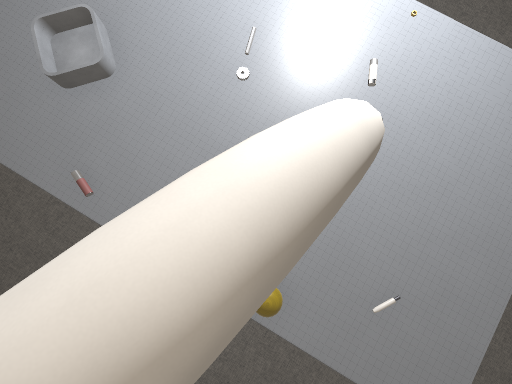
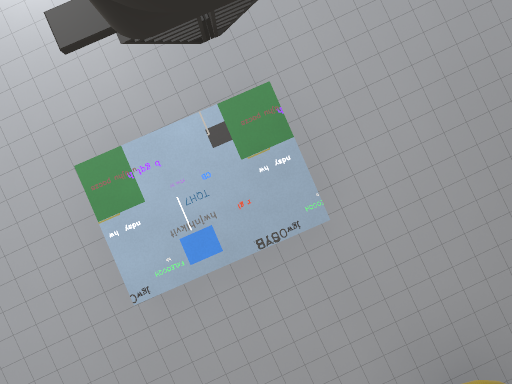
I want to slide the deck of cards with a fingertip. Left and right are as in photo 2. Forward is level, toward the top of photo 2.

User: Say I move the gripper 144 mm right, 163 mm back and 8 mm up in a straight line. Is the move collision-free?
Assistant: No.
